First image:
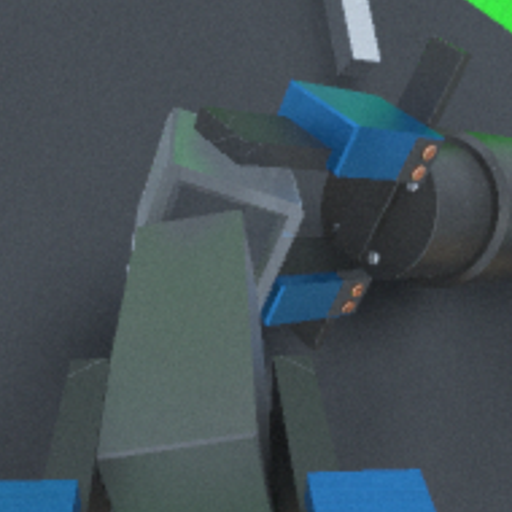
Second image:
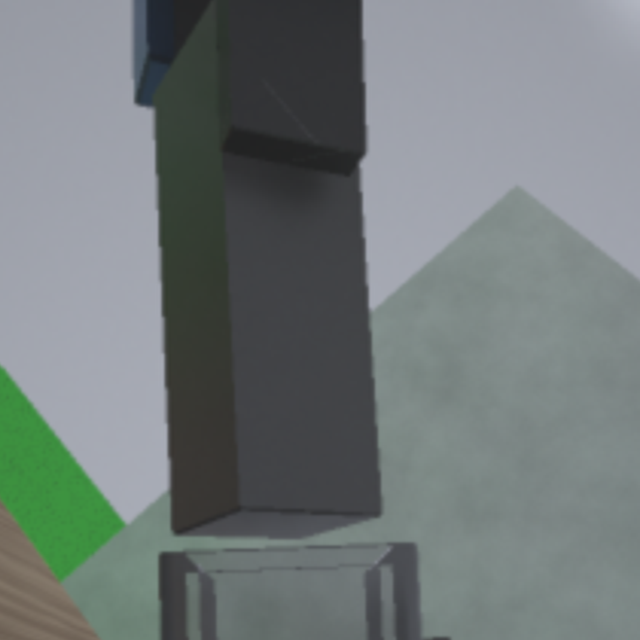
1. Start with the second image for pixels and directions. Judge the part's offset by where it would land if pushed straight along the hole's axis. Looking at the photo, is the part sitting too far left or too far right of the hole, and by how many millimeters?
Too far left, 2.4 mm
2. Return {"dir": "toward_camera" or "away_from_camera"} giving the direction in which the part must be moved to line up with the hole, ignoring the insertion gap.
{"dir": "toward_camera"}
